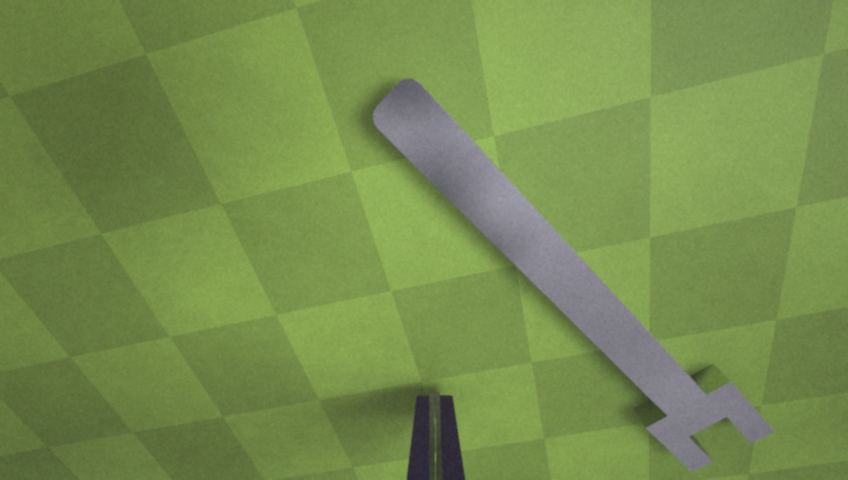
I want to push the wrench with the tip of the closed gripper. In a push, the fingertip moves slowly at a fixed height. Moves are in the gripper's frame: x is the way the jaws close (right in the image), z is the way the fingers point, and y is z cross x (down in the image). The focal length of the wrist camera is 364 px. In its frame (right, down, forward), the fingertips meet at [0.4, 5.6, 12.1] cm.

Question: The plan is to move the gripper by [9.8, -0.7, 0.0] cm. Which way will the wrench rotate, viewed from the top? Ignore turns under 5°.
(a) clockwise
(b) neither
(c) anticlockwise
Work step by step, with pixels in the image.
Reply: The push goes from [434, 409] to [741, 393].
In the image, it goes mostly right.
The center of mass is at [606, 320].
The push's line passes below the center of mass.
Pushing right, below the center of mass, turns it counterclockwise.
Answer: c
